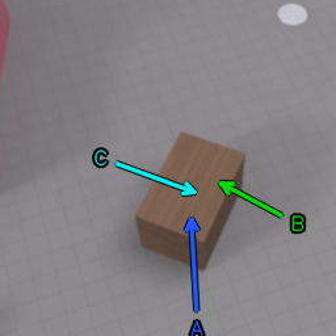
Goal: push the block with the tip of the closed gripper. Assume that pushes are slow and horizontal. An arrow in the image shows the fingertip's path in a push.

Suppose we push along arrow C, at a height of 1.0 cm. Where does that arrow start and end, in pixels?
From [117, 163] to [194, 192]

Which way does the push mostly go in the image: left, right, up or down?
right

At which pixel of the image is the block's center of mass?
[192, 201]

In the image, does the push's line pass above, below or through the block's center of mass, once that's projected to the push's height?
Above it

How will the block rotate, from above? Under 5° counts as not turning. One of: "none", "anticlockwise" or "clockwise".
clockwise
